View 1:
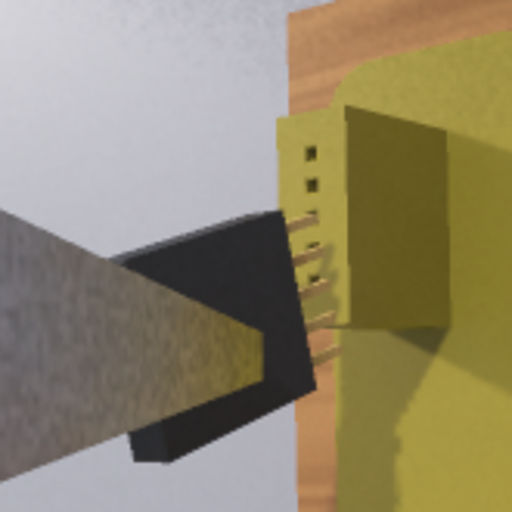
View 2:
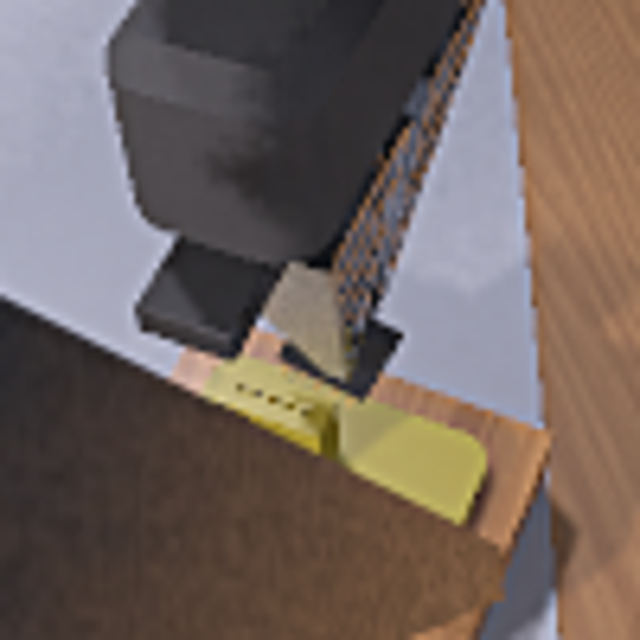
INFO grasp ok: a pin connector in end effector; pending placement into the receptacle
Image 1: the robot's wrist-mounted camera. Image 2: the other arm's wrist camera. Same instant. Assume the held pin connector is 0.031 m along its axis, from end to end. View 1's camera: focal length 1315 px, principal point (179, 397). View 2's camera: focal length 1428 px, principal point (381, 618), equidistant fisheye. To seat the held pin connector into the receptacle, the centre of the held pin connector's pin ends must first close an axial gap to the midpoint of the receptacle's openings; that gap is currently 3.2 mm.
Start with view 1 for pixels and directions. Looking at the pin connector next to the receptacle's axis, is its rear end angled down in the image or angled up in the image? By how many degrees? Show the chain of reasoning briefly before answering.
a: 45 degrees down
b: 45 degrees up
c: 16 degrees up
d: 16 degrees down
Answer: Tip at (326, 284)
10 mm back along its center line: (269, 307)
If it were straight, that would be at (266, 280)
The difference has a component of 27.2 px down in the image
At about 10.1 px/mm, that's 27.2 / 10.1 = 2.7 mm
Its rear end leans asin(2.7 / 10) = 16° that way, so its tip points up in the image
Answer: d
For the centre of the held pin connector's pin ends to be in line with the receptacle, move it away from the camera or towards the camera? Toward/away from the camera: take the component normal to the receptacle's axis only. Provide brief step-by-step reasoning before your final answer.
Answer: View 1: tip at (326, 284), receptacle at (312, 218)
View 2: tip at (316, 387), receptacle at (273, 399)
Let g be the gap along the axis, d the offset away from view 1's camera, and s the offset downward in view 1
s ≈ 6.8 mm
In view 1 it looks -2.5 mm out along the axis: 0.6 g + 0.8 d - 0.03 s = -2.5
In view 2 it looks 1.3 mm out along the axis: 0.51 g - 0.66 d - 0.55 s = 1.3
Solving: g = 3.1 mm, d = -5.2 mm
Answer: away
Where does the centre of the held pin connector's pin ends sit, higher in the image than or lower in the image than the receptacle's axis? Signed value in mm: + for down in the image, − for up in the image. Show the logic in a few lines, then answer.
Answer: Tip at (326, 284), receptacle at (312, 218)
Gap along the axis ≈ 3.2 mm
Pushed straight in, it lands at (344, 285)
Its miss has a component of 63.8 px down in the image
Scale that way ≈ 9.36 px/mm
Offset = 63.8 / 9.36 = 6.8 mm
Answer: +6.8
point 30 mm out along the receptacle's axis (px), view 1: (116, 191)
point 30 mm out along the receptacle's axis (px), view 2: (264, 315)
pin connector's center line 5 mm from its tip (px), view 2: (322, 377)
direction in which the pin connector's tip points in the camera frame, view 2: [-0.25, 0.25, 0.93]
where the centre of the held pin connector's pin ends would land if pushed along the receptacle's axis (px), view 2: (317, 395)
